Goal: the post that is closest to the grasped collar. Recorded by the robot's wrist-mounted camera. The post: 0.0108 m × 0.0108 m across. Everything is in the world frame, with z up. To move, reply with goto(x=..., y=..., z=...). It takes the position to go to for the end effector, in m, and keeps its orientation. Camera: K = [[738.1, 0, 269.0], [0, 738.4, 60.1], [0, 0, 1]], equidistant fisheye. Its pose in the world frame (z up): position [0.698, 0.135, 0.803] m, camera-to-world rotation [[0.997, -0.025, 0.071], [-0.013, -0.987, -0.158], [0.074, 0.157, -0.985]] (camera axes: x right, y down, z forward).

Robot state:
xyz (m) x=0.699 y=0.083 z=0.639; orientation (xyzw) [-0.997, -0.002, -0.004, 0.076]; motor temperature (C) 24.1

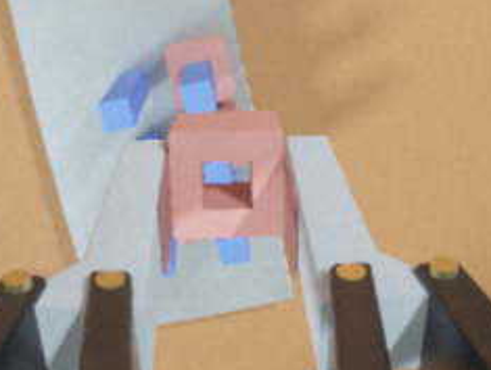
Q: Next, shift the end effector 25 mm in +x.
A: goto(x=0.724, y=0.083, z=0.639)
